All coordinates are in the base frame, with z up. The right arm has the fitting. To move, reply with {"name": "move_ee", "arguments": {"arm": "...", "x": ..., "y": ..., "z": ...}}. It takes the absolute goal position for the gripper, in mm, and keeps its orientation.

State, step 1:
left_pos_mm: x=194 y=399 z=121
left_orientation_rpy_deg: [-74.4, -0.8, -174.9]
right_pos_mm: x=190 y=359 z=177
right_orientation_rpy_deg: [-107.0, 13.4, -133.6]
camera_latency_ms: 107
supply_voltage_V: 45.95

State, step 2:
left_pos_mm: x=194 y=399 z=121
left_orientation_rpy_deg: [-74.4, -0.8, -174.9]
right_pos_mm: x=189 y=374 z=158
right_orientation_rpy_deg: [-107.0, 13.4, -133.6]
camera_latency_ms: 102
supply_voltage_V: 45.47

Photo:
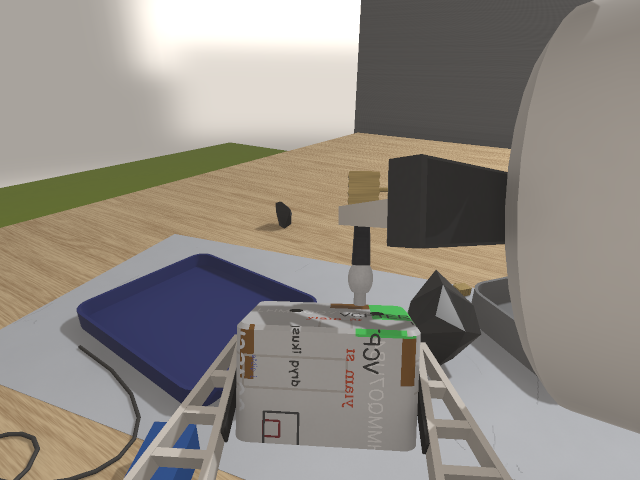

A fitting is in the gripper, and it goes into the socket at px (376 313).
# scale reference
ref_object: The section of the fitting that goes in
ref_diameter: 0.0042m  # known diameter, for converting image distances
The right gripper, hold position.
{"name": "move_ee", "arguments": {"arm": "right", "x": 189, "y": 374, "z": 158}}
